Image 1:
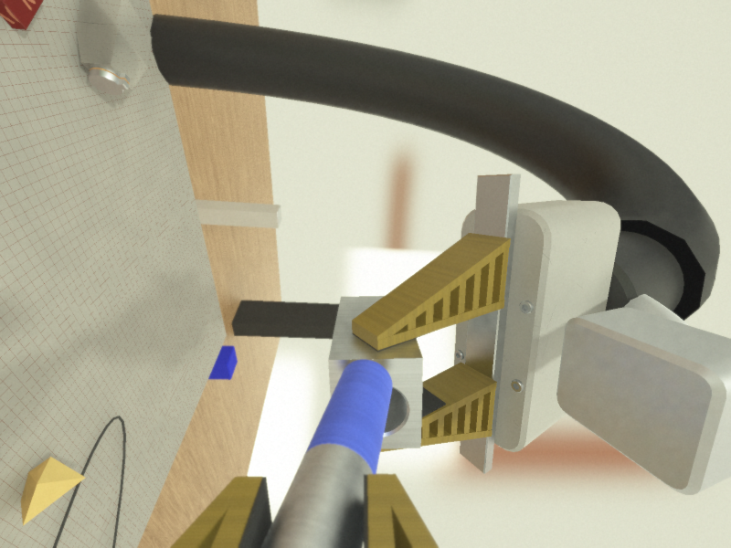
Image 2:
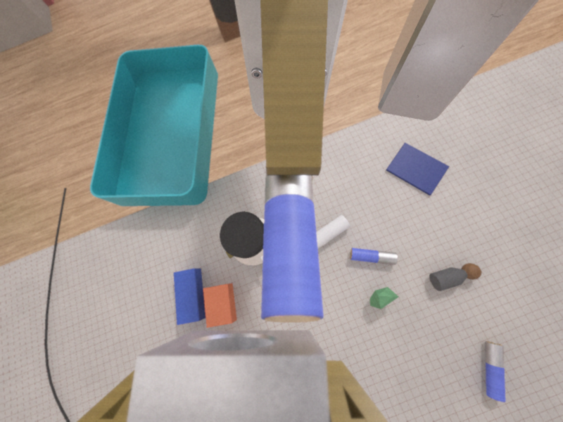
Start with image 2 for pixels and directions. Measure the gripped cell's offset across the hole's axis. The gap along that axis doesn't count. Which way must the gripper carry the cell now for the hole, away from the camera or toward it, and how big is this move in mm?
Toward the camera, 2.3 mm.
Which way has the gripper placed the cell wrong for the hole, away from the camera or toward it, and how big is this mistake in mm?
Away from the camera, 2.3 mm.
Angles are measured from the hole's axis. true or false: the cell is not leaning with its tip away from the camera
true
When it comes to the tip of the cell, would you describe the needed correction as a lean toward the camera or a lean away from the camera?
Away
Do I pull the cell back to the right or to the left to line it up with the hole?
left
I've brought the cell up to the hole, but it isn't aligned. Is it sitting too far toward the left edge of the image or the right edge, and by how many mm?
The right edge, 12.7 mm
